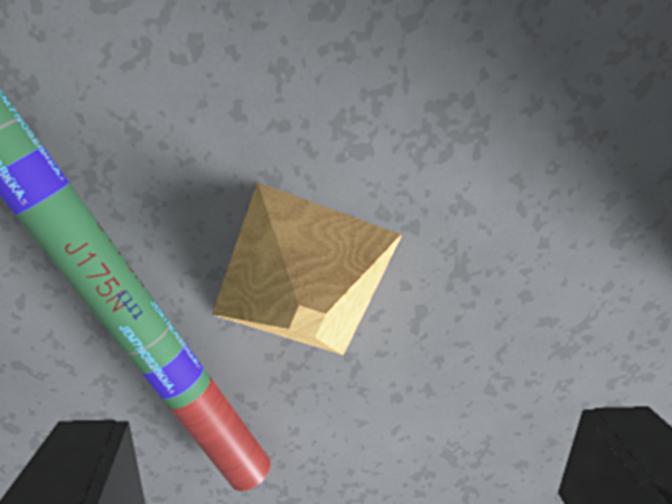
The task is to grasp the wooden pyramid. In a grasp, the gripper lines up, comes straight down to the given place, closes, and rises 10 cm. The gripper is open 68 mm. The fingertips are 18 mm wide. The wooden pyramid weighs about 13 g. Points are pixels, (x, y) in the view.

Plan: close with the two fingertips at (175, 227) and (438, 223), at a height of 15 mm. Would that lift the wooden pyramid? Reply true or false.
false
